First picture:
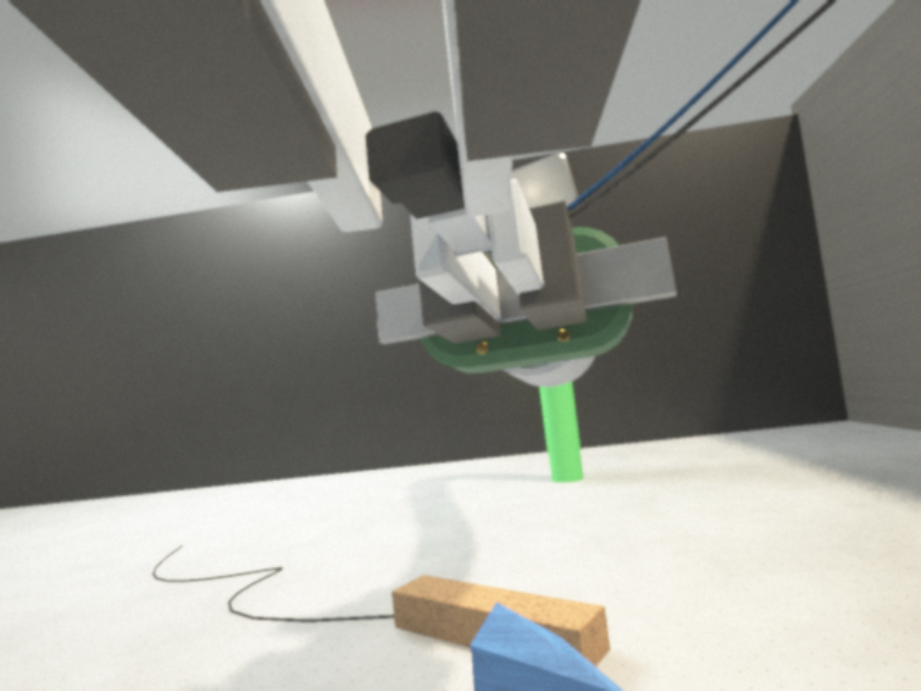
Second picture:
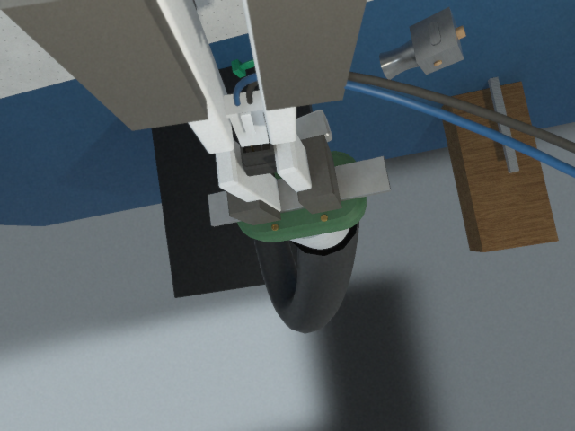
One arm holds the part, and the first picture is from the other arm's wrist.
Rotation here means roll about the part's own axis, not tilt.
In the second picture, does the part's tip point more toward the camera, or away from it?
away
